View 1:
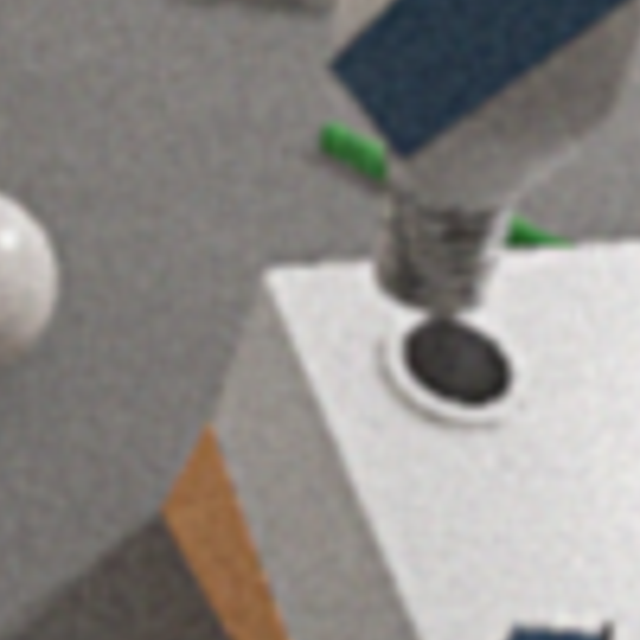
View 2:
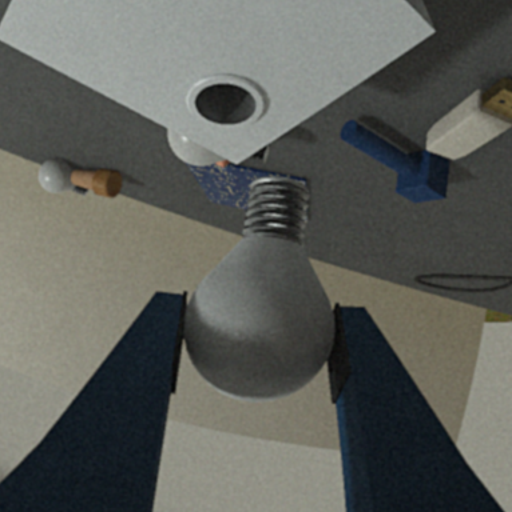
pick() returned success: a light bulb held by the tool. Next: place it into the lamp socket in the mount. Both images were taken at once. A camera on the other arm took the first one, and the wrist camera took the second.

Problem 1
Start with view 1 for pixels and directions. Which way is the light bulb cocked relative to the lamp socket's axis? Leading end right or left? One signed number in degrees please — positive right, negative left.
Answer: 9
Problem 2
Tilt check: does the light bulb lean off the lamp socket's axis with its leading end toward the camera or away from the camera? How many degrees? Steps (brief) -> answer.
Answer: Leading end at (429, 283)
10 mm back along its center line: (450, 194)
If it were straight, that would be at (462, 207)
The difference has a component of 8.7 px away from the camera
At about 6.66 px/mm, that's 8.7 / 6.66 = 1.3 mm
Its tail end leans asin(1.3 / 10) = 7° that way, so its leading end points toward the camera
Answer: Toward, 7 degrees
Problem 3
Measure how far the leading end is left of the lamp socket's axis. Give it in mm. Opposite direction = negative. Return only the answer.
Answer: 5.8
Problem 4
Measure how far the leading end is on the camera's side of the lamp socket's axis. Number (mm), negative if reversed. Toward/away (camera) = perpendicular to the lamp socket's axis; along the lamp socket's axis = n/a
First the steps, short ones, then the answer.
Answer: View 1: leading end at (429, 283), lamp socket at (457, 361)
View 2: leading end at (280, 188), lamp socket at (225, 105)
Let g be the gap along the axis, d the offset away from view 1's camera, and s the offset to the right in view 1
s ≈ -5.8 mm
In view 1 it looks 5.5 mm out along the axis: 0.73 g + 0.68 d + 0.02 s = 5.5
In view 2 it looks 12.1 mm across the axis (right is positive): -0.97 d - 0.24 s = 12.1
Solving: g = 18.0 mm, d = -11.0 mm
Answer: 11.0
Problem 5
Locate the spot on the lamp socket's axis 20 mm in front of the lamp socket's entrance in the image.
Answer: (519, 227)
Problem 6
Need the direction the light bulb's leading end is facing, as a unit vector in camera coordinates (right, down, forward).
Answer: [-0.22, 0.87, 0.44]
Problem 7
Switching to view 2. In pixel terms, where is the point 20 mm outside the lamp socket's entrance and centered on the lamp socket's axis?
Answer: (218, 183)
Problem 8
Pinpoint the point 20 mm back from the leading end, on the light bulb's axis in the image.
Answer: (265, 287)
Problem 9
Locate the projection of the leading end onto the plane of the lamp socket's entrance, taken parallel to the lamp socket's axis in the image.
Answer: (279, 119)
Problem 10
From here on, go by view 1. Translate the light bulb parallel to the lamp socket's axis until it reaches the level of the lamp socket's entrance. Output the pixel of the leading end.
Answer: (375, 406)
